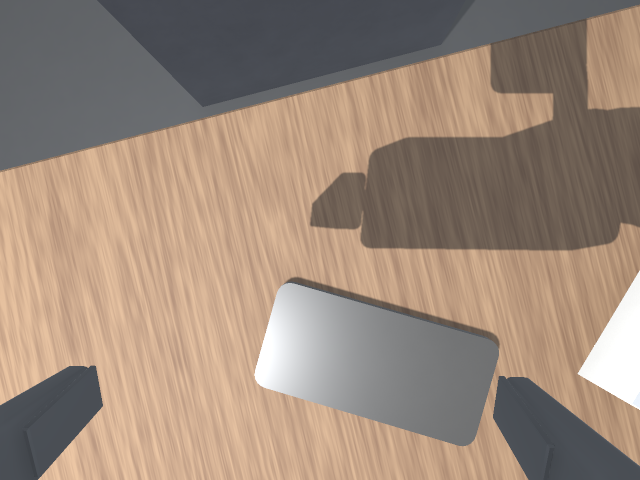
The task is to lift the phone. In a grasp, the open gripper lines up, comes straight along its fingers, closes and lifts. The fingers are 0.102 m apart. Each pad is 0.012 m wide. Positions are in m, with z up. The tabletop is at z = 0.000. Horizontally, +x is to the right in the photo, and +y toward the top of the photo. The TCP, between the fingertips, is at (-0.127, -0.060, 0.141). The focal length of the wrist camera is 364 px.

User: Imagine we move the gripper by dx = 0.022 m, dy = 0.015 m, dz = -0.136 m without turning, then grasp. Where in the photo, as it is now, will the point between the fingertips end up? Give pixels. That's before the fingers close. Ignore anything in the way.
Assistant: (352, 277)

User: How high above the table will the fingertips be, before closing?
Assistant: 0.005 m

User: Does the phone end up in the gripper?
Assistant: No
